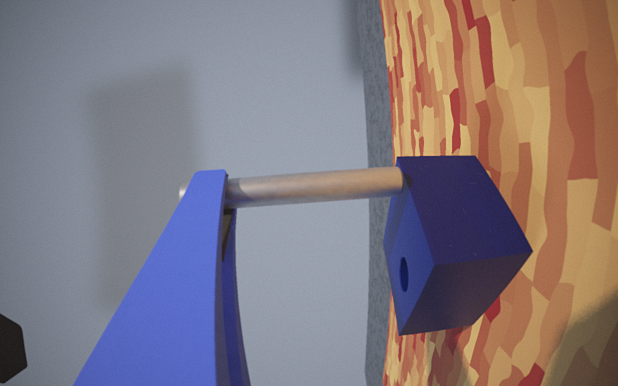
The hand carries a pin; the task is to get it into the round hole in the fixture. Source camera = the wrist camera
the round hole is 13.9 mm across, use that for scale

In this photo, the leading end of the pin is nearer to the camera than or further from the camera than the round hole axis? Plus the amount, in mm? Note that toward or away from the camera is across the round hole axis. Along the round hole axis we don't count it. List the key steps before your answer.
Tip at [399, 181], round hole at [403, 274]
Gap along the axis ≈ 2.5 mm
Pushed straight in, it lands at [405, 181]
Its miss has a component of 7.5 px nearer to the camera
Scale that way ≈ 0.7 px/mm
Offset = 7.5 / 0.7 = 10.7 mm
Answer: 10.7 mm nearer
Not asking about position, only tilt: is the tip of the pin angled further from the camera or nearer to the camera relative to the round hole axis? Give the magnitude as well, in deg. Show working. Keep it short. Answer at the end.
Tip at [399, 181]
50 mm back along its center line: [260, 191]
If it were straight, that would be at [261, 187]
The difference has a component of 2.3 px nearer to the camera
At about 0.76 px/mm, that's 2.3 / 0.76 = 3.0 mm
Its tail end leans asin(3.0 / 50) = 3° that way, so its tip points further from the camera
Answer: 3° further
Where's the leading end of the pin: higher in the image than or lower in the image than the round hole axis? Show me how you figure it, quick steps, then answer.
Tip at [399, 181], round hole at [403, 274]
Gap along the axis ≈ 2.5 mm
Pushed straight in, it lands at [405, 181]
Its miss has a component of 93.8 px toward the top of the picture
Scale that way ≈ 2.66 px/mm
Offset = 93.8 / 2.66 = 35.3 mm
Answer: Higher
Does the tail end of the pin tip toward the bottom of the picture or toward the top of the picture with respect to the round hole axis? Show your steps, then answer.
Tip at [399, 181]
50 mm back along its center line: [260, 191]
If it were straight, that would be at [261, 187]
The difference has a component of 4.8 px toward the bottom of the picture
At about 2.76 px/mm, that's 4.8 / 2.76 = 1.7 mm
Its tail end leans asin(1.7 / 50) = 2° that way, so its tip points toward the top of the picture
Answer: Down
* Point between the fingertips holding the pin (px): [217, 186]
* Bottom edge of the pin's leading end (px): [400, 193]
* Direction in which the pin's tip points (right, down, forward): [1.00, -0.07, 0.00]
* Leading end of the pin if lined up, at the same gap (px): [397, 275]
